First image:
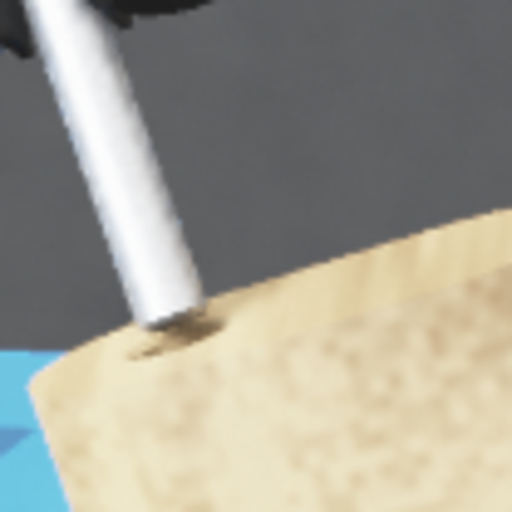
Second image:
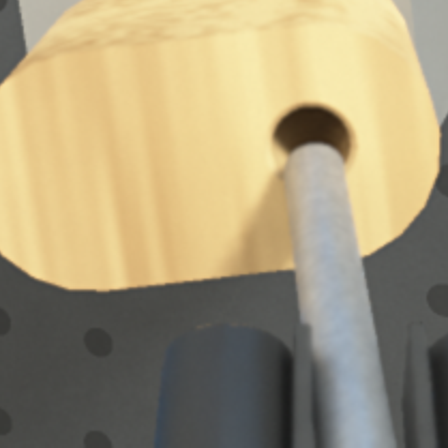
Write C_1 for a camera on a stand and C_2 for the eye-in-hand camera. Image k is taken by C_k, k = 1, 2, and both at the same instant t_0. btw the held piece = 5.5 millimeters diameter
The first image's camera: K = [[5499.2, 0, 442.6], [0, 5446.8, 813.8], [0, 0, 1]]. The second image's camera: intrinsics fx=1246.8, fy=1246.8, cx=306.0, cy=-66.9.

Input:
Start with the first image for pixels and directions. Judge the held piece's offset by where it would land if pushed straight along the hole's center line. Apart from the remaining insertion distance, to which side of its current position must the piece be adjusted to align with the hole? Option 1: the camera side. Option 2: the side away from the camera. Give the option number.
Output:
1

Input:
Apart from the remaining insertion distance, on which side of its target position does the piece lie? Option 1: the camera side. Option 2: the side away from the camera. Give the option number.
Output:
2

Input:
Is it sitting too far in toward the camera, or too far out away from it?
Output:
Too far out away from it

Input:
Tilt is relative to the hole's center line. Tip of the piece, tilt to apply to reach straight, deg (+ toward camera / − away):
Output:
-18°
